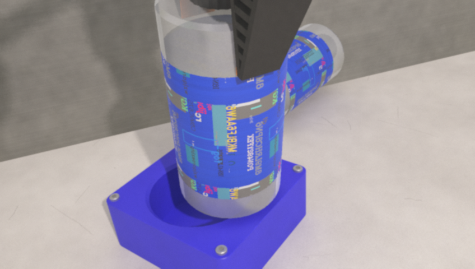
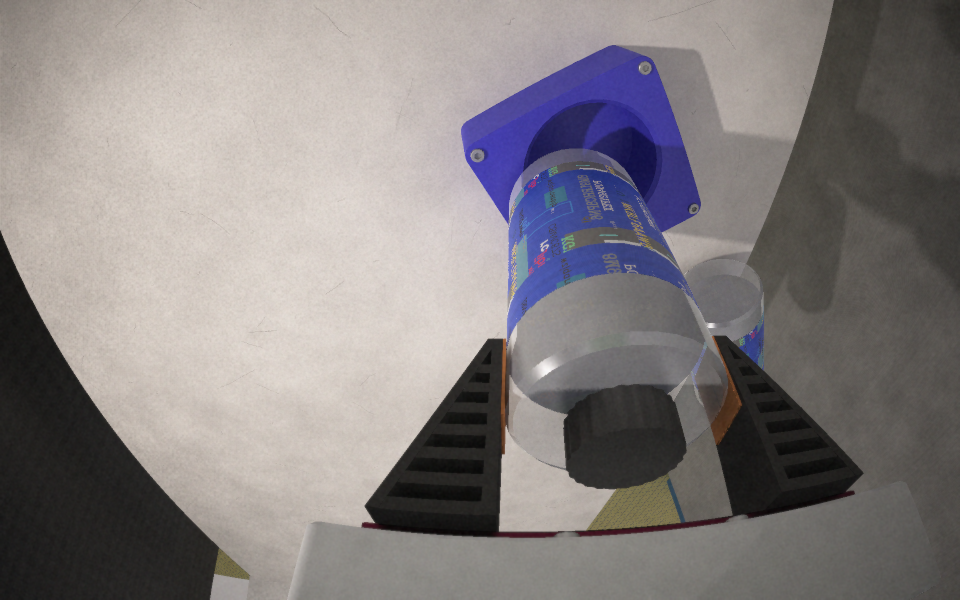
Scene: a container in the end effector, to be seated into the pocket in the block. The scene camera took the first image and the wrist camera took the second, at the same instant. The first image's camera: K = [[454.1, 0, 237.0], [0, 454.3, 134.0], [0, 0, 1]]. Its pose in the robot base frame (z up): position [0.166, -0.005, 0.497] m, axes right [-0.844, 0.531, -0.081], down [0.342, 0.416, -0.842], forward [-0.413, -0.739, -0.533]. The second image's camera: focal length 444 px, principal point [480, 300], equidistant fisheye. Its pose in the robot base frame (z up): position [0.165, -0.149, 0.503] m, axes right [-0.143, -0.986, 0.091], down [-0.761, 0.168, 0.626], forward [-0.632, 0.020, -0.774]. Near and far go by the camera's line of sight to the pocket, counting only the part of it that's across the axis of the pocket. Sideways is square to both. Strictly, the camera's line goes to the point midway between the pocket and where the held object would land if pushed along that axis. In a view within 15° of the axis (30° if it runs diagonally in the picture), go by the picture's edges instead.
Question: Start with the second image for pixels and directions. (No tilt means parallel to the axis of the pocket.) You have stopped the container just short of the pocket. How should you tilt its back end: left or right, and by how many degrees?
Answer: Right, 7°
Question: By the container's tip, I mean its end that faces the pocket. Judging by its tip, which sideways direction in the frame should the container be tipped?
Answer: Left
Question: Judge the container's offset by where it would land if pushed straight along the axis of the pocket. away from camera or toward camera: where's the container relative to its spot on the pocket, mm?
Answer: away from camera, 6.0 mm
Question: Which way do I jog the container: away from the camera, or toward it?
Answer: toward
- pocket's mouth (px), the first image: [200, 188]
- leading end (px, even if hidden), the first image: [230, 181]
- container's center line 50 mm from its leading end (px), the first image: [227, 114]
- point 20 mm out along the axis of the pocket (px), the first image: [196, 161]
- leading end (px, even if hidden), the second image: [573, 207]
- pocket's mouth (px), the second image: [595, 170]
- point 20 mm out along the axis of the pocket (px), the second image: [610, 189]
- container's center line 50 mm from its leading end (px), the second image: [589, 272]
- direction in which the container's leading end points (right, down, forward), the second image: [0.06, -0.63, 0.78]
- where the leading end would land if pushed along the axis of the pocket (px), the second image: [570, 201]
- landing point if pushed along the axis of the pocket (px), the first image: [231, 189]
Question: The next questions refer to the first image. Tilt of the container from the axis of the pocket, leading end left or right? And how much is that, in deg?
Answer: left, 3°
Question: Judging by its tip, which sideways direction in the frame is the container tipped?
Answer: Left
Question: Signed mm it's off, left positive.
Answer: -18.1 mm
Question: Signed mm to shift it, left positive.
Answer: 18.1 mm
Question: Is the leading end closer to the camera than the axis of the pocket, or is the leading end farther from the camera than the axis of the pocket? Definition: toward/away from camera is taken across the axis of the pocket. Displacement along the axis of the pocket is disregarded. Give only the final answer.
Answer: closer
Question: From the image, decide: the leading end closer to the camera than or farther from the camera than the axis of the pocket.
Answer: closer
